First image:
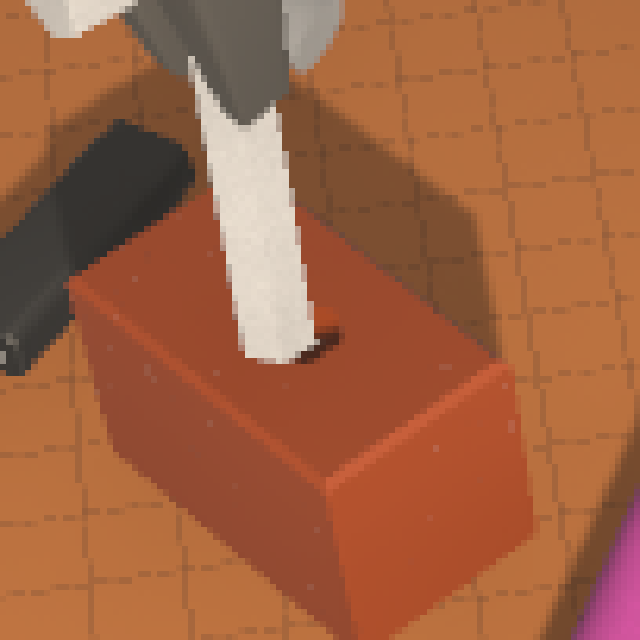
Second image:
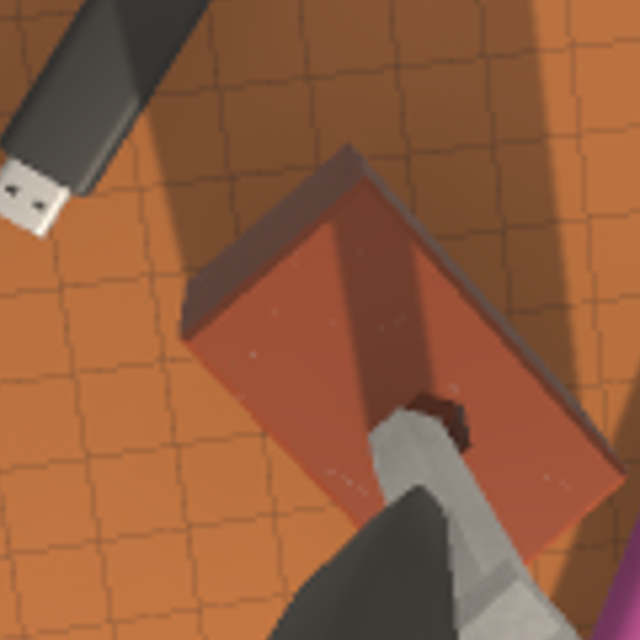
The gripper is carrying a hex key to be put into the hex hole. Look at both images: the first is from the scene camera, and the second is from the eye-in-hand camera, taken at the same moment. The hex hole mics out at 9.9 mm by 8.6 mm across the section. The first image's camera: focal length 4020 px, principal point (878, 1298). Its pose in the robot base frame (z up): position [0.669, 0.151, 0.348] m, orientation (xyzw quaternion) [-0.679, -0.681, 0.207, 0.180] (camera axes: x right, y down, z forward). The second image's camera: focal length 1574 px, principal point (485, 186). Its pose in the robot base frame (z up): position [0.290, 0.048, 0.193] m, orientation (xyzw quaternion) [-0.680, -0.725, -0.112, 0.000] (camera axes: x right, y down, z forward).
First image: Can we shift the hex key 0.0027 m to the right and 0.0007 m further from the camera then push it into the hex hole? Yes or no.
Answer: No. Tilt the hex key's tail end 2.7° nearer to the camera, pivoting on its tip. Then make that move, and push it straight in.
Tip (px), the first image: (278, 339)
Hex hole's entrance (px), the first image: (301, 333)
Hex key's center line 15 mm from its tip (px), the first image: (259, 232)
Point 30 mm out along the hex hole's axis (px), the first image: (256, 123)
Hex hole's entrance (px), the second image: (429, 433)
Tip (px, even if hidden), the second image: (407, 445)
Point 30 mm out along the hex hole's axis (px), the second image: (468, 537)
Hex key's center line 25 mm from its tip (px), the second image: (441, 517)
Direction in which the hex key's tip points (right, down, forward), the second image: [-0.18, -0.11, 0.98]
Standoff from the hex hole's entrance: 0.0004 m
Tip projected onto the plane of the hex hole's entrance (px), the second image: (406, 444)
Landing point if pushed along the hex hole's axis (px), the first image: (278, 342)
